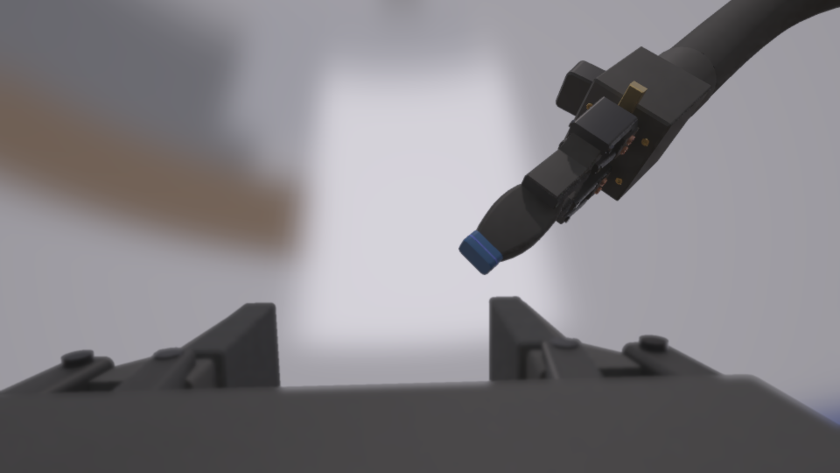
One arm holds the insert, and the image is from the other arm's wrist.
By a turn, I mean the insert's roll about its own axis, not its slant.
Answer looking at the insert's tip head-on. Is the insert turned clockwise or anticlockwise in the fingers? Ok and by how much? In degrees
8.5 deg clockwise
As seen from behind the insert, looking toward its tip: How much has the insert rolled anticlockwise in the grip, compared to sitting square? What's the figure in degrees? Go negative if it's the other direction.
8.5
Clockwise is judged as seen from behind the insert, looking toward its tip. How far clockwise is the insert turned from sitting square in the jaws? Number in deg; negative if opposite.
-8.5
